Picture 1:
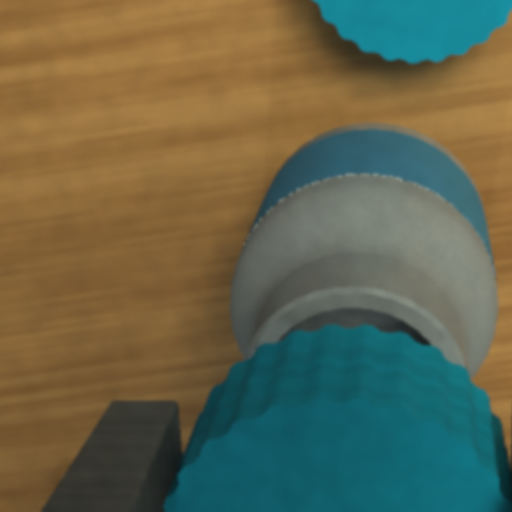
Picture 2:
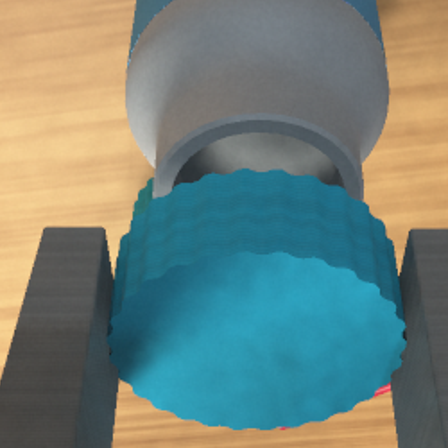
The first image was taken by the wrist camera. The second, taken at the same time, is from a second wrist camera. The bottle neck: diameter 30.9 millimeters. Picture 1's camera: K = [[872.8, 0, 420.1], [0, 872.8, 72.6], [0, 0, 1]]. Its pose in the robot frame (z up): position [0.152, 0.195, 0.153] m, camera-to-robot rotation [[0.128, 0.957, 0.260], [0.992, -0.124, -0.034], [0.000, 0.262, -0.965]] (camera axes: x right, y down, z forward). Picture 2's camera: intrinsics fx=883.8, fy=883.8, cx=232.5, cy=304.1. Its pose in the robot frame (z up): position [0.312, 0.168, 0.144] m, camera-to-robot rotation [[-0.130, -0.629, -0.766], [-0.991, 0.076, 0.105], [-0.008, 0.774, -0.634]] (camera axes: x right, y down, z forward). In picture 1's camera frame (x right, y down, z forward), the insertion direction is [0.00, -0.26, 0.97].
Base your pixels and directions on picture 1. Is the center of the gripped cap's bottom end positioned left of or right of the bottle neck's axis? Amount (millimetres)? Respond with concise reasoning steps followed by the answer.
Leading end at [349, 464], bottle neck at [354, 392]
Gap along the axis ≈ 14.1 mm
Pushed straight on, it lands at [357, 392]
Its miss has a component of 3.8 px right
Scale that way ≈ 7.45 px/mm
Offset = 3.8 / 7.45 = 0.5 mm
So: Right, 0.5 mm
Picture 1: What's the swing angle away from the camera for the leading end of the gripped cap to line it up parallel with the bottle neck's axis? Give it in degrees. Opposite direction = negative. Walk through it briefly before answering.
If it were straight, the gripped cap would be seen about 40° from end-on
It's seen about 40° from end-on
Its rear end leans 40 - 40 = 0°
So: 0
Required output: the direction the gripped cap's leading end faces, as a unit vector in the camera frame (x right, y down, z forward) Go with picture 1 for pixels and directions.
[0.00, -0.26, 0.97]
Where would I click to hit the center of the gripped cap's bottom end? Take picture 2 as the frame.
[255, 272]
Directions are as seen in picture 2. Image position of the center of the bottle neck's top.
[258, 200]
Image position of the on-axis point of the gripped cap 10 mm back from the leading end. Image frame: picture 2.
[256, 330]
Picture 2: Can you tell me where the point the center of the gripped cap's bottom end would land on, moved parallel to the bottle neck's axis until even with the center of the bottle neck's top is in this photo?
[254, 200]
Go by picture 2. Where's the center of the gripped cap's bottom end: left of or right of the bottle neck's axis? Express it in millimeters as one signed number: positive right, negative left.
-0.5
